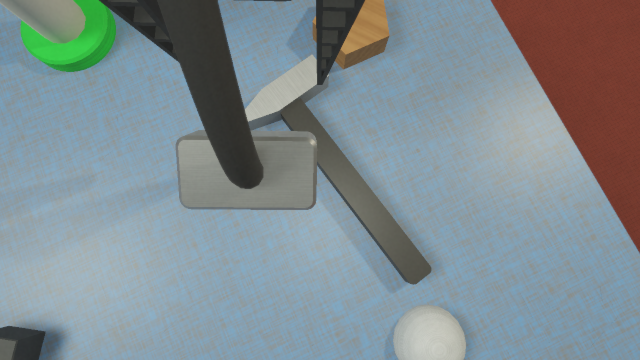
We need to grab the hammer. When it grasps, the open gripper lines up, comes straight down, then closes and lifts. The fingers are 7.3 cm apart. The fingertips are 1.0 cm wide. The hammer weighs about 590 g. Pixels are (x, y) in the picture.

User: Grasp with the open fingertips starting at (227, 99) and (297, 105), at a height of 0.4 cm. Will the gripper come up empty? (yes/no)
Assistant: yes
